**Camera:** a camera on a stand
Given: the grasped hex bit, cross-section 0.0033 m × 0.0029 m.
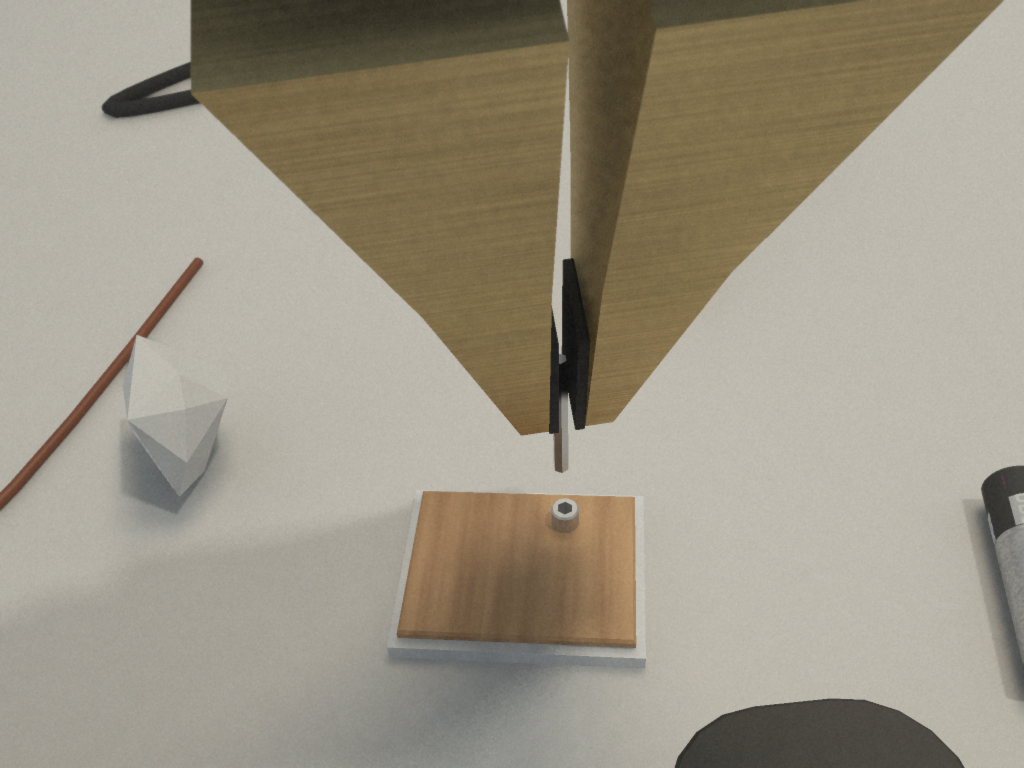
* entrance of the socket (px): [564, 508]
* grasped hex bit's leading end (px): [561, 467]
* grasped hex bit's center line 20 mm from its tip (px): [560, 401]
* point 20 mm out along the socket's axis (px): [563, 447]
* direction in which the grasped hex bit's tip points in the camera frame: [0.04, 0.71, 0.70]
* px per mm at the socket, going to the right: 4.5
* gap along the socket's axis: 13.9 mm
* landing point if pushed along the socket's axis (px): [562, 509]
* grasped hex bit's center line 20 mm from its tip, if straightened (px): [559, 401]

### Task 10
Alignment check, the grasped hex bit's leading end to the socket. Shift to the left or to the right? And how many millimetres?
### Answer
0.6 mm right

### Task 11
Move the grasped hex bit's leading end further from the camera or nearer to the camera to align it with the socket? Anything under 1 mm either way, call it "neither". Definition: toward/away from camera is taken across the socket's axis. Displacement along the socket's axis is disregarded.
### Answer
neither

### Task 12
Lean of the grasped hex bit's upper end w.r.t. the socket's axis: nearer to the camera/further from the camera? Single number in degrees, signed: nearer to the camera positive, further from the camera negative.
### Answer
0

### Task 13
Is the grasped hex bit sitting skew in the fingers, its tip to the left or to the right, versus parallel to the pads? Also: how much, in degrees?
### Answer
2° left
